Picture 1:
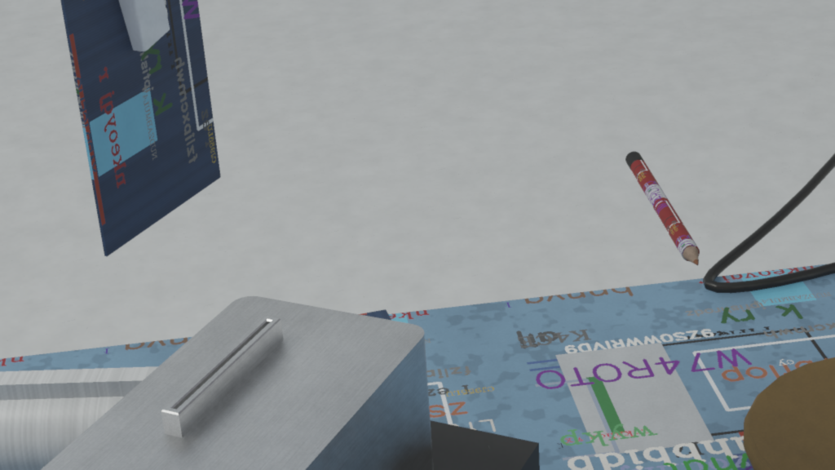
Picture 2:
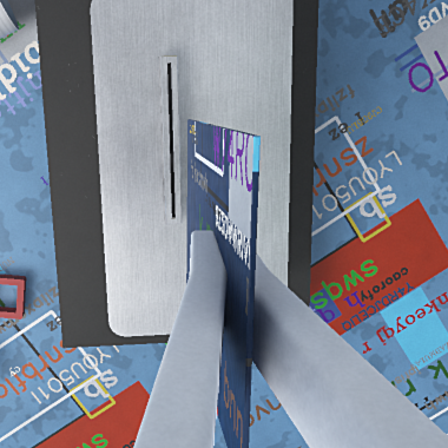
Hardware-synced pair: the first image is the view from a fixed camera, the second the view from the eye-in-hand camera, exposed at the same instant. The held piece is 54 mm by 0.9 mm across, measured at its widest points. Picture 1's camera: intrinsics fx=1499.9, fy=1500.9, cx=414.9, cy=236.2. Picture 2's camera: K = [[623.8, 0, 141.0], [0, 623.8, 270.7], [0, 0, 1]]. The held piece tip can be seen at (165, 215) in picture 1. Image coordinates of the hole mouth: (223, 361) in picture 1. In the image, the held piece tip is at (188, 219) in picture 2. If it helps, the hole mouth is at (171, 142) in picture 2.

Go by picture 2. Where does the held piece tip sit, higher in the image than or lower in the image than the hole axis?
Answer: Lower
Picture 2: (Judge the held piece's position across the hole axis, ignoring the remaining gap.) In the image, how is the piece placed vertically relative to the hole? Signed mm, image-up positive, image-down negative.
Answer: -17.4 mm
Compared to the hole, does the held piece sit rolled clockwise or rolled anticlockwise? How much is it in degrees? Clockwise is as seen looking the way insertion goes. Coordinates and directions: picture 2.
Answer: Clockwise, 2°
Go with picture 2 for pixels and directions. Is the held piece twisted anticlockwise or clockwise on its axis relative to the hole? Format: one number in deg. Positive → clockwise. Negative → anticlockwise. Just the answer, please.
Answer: 2
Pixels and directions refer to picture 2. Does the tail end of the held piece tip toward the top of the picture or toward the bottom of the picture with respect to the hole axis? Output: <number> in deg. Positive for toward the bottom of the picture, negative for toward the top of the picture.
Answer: 0
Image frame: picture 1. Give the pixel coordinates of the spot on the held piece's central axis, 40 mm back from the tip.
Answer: (145, 79)
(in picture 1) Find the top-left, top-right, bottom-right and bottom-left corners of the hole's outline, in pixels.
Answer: (174, 405), (265, 321), (269, 321), (178, 406)
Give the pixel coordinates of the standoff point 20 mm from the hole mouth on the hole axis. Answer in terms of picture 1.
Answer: (215, 304)
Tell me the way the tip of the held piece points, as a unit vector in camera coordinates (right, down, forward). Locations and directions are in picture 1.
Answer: [0.06, 0.90, 0.44]
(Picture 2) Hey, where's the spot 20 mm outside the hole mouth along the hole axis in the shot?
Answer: (176, 146)
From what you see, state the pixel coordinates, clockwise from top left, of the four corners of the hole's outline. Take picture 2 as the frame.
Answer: (167, 65), (171, 65), (175, 215), (171, 215)
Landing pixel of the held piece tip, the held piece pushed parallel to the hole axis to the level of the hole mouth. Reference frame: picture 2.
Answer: (172, 191)
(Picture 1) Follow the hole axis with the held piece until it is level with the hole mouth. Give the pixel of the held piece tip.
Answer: (192, 390)
